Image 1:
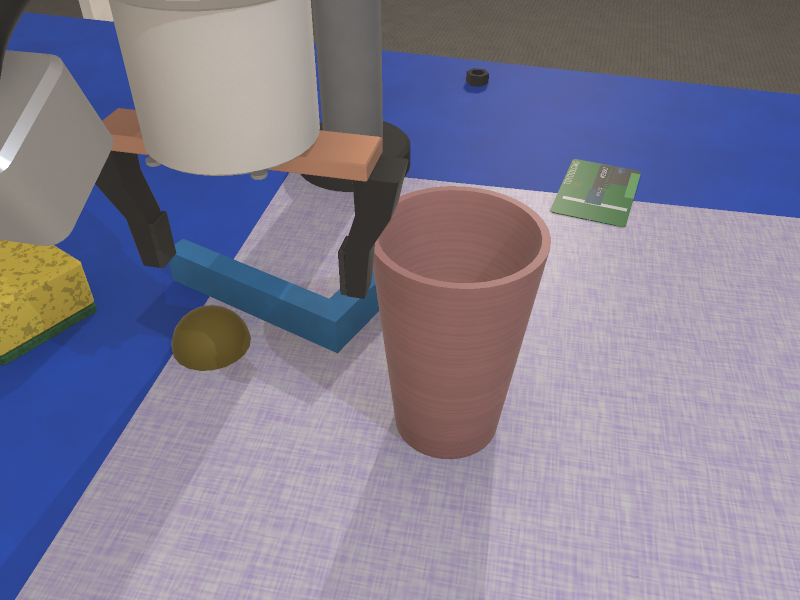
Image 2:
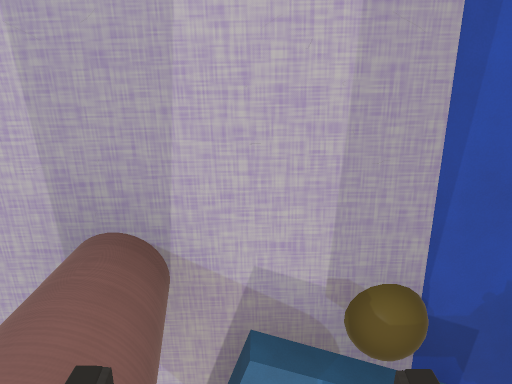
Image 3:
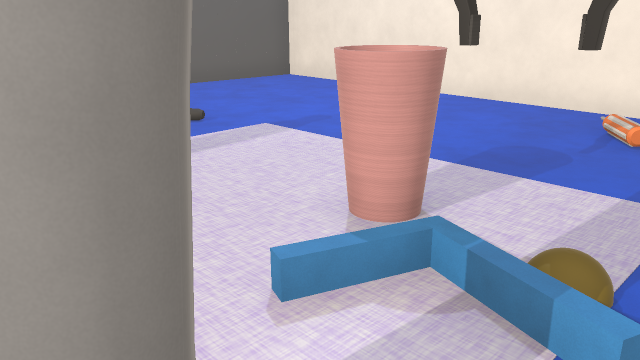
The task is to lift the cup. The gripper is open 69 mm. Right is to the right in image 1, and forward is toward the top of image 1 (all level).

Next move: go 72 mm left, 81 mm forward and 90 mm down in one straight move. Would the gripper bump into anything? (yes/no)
no
